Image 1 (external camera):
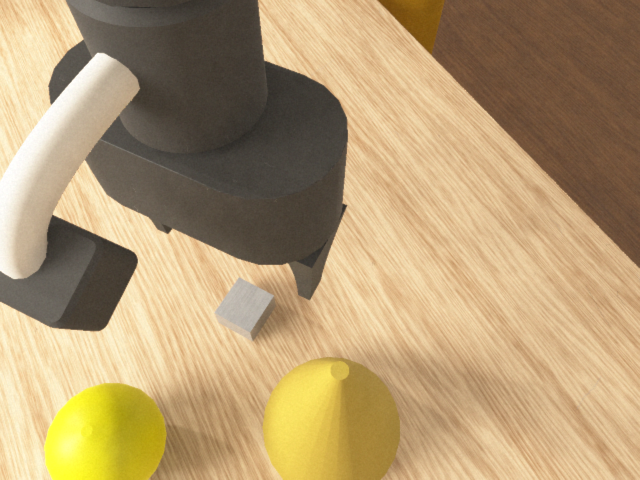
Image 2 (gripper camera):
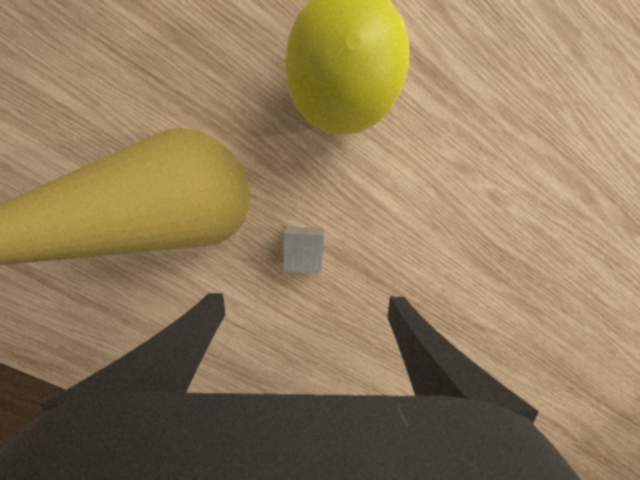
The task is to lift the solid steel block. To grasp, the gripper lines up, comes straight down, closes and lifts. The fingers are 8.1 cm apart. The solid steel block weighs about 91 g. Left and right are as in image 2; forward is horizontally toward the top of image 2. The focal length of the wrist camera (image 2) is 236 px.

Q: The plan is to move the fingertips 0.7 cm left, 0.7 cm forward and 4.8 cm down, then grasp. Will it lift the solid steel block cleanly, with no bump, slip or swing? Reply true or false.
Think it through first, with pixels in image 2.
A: Open fingertips: (240, 253) and (360, 255)
Their height above the table: 1.2 cm
Way in: clear.
The fingers overlap it by 0.5 cm from their tips.
Width at the pads: 2.5 cm
Once gripped, the pads press on it head-on.
Weight: about 91 g
Center of mass: (304, 249), 0.3 cm horizontally from the middle of where it's gripped
The pads can hold that.
Answer: true

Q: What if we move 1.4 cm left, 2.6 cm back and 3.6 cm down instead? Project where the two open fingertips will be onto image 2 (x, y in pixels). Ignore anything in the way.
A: (229, 306) and (348, 308)

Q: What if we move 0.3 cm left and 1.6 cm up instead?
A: (202, 325) and (391, 328)

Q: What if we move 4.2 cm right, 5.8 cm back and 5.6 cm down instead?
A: (313, 326) and (415, 327)
